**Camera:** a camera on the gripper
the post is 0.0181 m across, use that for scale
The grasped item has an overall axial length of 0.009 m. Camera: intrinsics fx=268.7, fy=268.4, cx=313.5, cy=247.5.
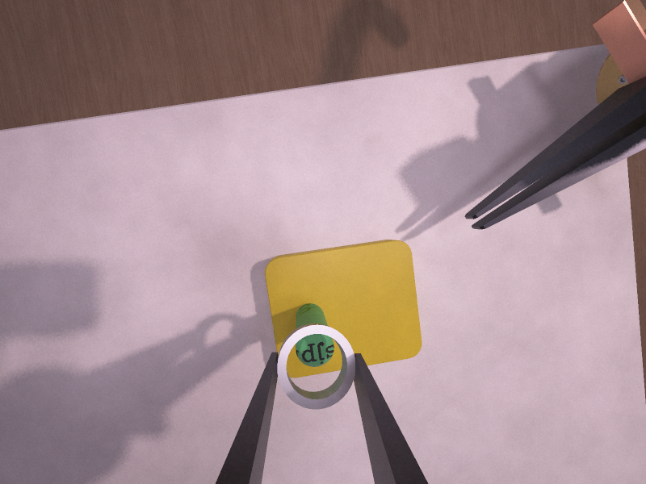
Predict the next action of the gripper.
Tilt the grasped item's back end 5° left and 15° away from the camera, pivoting on its leading end. Then slide it straight on.

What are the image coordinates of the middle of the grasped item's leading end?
[314, 361]

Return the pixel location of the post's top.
[315, 350]

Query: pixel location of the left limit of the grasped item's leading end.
[277, 368]

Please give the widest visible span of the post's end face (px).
31 px

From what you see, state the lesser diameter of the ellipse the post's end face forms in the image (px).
29 px

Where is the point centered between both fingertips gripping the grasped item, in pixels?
[315, 363]

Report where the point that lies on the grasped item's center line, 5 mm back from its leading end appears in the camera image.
[315, 363]

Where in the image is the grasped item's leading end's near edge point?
[307, 323]

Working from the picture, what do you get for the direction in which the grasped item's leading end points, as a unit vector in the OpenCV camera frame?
[-0.12, 0.20, 0.97]

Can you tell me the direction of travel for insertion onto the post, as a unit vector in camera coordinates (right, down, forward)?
[-0.07, -0.07, 1.00]

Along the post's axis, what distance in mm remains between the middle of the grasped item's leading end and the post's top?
13.0 mm

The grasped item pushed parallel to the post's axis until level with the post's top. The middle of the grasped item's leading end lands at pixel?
[312, 347]
